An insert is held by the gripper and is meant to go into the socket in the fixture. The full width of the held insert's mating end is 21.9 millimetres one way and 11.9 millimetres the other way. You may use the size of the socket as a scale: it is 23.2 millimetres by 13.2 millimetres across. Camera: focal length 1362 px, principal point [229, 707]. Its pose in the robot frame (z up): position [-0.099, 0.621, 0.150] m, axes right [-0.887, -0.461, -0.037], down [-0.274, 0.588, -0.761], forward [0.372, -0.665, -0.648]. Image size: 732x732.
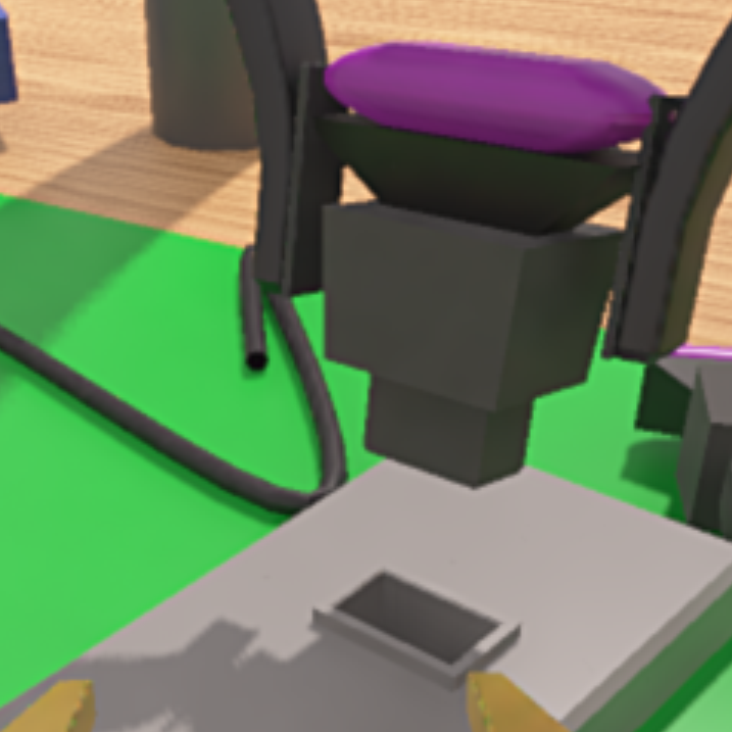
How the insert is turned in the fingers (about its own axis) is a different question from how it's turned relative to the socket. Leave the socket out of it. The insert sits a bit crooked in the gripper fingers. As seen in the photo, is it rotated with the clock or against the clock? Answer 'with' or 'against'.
with
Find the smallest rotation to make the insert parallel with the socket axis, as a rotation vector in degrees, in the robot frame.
[-12, -1, 0]
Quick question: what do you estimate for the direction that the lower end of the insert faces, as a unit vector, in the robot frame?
[-0.01, 0.20, -0.98]
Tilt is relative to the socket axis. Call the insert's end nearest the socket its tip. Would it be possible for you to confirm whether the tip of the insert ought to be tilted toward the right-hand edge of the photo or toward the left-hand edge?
It ought to be tilted toward the right-hand edge.
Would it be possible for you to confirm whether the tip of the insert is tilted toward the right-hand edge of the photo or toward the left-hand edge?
It is tilted toward the left-hand edge.
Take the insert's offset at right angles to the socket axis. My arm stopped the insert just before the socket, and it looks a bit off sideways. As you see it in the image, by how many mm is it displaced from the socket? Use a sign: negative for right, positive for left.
-2.4 mm
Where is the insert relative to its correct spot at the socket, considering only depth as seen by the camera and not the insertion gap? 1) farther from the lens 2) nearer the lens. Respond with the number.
1
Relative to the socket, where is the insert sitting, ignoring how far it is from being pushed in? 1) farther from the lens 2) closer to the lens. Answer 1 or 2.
1
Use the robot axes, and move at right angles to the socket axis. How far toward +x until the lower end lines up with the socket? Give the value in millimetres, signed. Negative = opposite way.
-0.6
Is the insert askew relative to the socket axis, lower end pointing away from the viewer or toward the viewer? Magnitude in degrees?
toward, 11 deg
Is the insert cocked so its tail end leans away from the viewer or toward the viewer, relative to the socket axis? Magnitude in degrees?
away, 11 deg
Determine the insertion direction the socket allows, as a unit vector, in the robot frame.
[0.00, 0.00, -1.00]
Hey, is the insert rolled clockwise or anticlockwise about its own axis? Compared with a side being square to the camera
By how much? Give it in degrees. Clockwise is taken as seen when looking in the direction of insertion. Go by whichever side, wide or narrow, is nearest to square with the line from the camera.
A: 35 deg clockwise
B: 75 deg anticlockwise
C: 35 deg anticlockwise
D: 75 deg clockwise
A
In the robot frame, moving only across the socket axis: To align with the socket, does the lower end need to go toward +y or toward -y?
+y
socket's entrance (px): [415, 614]
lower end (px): [441, 462]
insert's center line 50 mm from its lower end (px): [487, 108]
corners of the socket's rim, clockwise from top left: [332, 605], [383, 569], [500, 623], [451, 663]
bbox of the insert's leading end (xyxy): [365, 437, 519, 490]
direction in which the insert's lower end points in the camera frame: [-0.05, 0.87, 0.50]
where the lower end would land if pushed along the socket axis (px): [432, 583]
